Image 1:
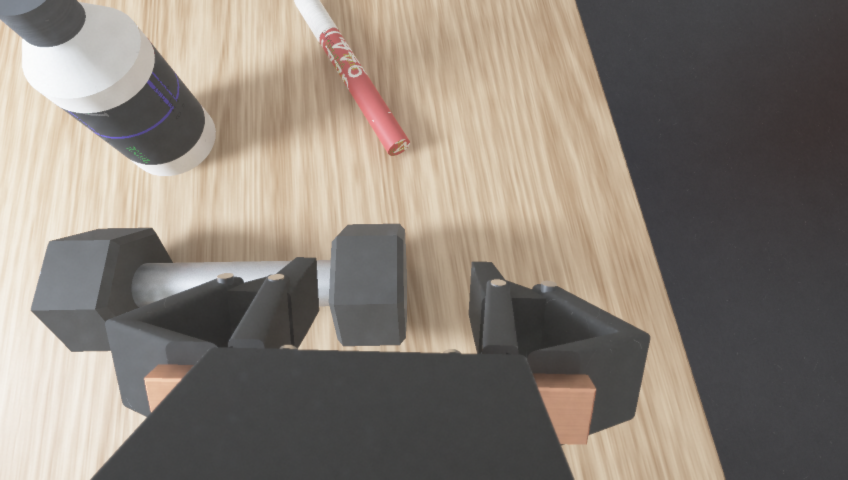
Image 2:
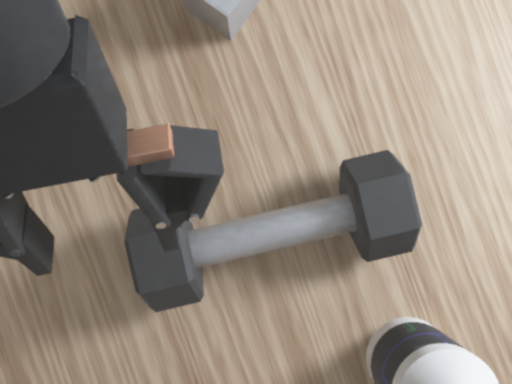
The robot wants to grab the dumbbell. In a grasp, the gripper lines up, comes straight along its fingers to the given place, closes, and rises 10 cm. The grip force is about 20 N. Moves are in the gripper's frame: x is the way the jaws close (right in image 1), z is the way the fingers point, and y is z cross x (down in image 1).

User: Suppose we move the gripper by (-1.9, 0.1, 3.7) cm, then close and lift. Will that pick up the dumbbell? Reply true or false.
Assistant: false

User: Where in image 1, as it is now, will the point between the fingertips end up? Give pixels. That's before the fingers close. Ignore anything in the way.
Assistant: (358, 255)

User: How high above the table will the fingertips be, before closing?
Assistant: 6.2 cm
